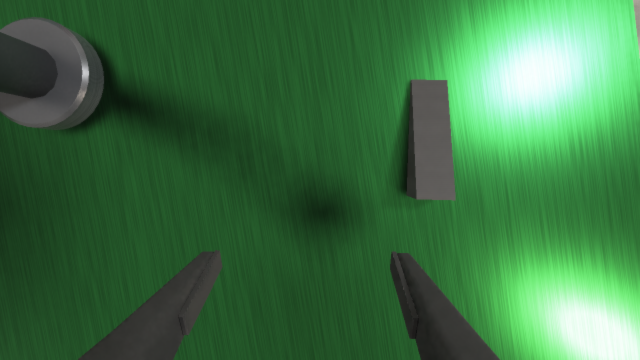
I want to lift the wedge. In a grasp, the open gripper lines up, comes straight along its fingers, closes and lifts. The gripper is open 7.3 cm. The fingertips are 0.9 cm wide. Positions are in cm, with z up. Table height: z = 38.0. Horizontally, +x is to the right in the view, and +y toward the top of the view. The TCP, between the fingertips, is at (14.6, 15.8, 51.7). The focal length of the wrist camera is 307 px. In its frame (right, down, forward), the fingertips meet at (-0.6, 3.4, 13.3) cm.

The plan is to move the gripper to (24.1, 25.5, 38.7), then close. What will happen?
It's held firmly, and lifts cleanly.
